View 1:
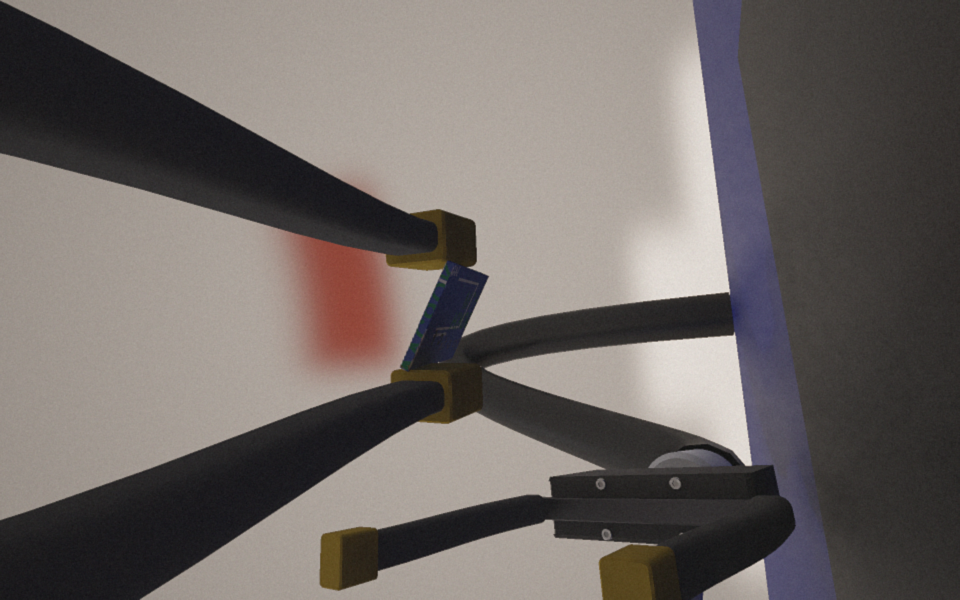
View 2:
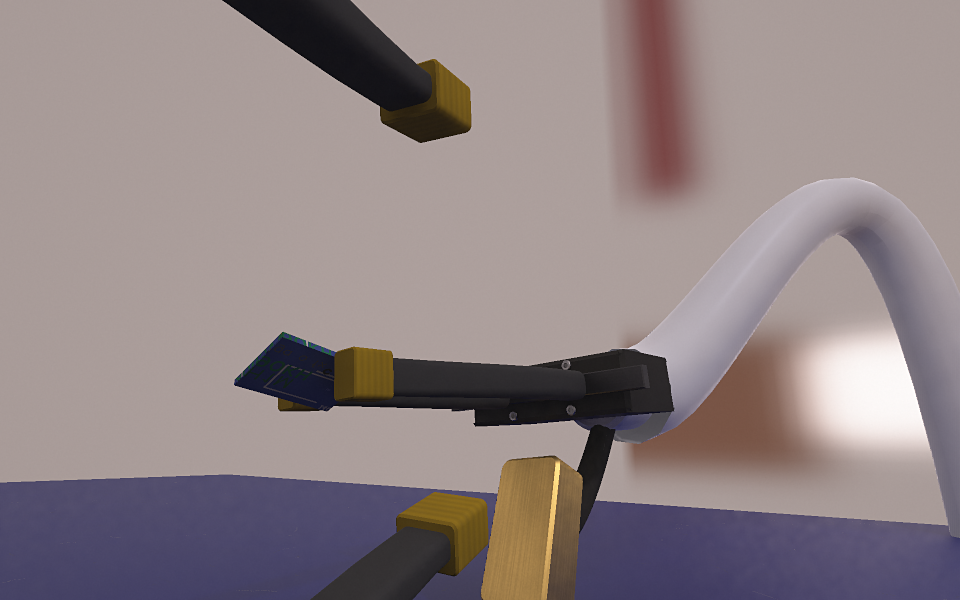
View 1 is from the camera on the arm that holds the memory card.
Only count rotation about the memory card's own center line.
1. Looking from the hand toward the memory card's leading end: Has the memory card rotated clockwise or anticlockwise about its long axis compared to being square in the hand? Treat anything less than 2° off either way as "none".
Clockwise
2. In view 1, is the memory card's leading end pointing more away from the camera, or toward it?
Away
